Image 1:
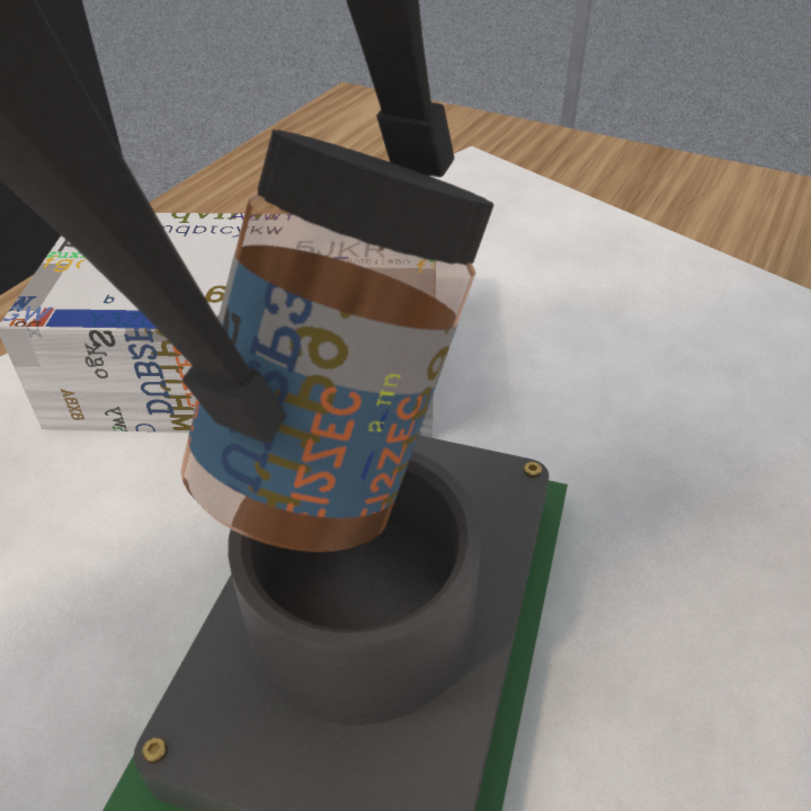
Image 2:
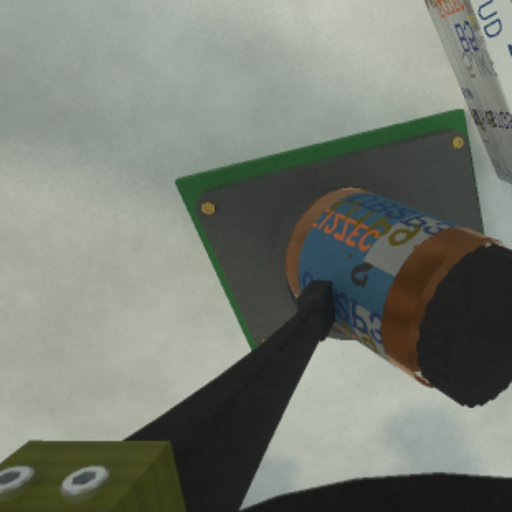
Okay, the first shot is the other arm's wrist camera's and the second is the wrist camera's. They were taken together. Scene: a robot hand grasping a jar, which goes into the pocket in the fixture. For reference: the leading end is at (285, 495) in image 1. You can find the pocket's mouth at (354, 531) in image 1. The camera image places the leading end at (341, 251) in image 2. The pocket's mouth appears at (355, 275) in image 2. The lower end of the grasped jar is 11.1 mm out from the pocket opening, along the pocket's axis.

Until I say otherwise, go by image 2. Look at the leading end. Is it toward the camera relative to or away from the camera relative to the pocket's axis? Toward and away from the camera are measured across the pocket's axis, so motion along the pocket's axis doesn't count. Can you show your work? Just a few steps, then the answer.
Image 2: leading end at (341, 251), pocket at (355, 275)
Image 1: leading end at (285, 495), pocket at (354, 531)
Let g be the gap along the axis, d the offset away from image 2's camera, and s the offset to the right in image 2
s ≈ -1.2 mm
In image 2 it looks -10.3 mm out along the axis: 0.37 g + 0.93 d + 0.01 s = -10.3
In image 1 it looks 9.6 mm out along the axis: 0.62 g - 0.24 d + 0.75 s = 9.6
Solving: g = 11.0 mm, d = -15.4 mm
Final answer: Toward
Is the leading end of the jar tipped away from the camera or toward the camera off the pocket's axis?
Toward
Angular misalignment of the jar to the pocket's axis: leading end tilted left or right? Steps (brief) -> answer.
Leading end at (341, 251)
50 mm back along its center line: (437, 300)
If it were straight, that would be at (364, 304)
The difference has a component of 71.4 px right
At about 3.37 px/mm, that's 71.4 / 3.37 = 21.2 mm
Its tail end leans asin(21.2 / 50) = 25° that way, so its leading end points left
Final answer: Left
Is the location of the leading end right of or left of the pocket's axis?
Left
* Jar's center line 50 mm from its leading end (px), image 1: (347, 290)
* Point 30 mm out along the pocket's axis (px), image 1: (347, 443)
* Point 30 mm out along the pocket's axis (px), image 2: (368, 304)
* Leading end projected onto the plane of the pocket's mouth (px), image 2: (337, 242)
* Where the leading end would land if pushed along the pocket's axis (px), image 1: (290, 525)
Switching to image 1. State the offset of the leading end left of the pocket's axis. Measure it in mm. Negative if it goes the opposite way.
14.9
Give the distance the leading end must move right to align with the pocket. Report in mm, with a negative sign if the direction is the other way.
14.9
